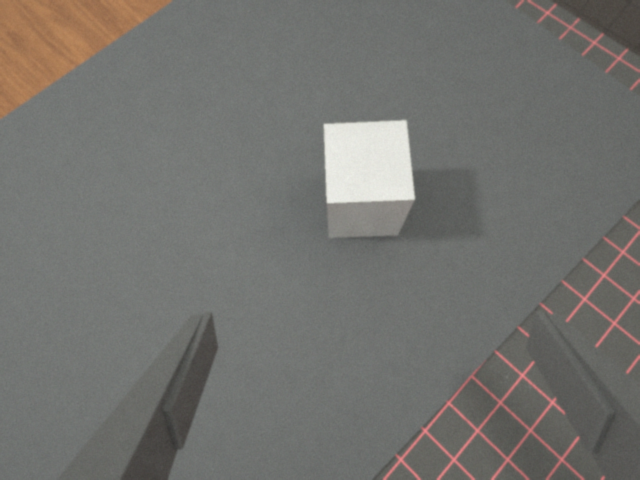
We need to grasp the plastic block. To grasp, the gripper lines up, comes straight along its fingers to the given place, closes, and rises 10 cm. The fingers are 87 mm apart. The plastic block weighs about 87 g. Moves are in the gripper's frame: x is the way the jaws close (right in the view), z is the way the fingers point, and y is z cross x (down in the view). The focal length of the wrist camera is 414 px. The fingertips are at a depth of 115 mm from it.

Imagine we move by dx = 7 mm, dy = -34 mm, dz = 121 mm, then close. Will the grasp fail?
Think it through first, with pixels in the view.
Open fingertips: [280, 118] and [456, 115]
Their height above the table: 57 mm
Way in: clear.
The fingers overlap it by 3 mm from their tips.
Width at the pads: 40 mm
Once gripped, the pads press on it head-on.
Weight: about 87 g
Center of mass: [364, 184]
The pads can hold that.
Answer: No
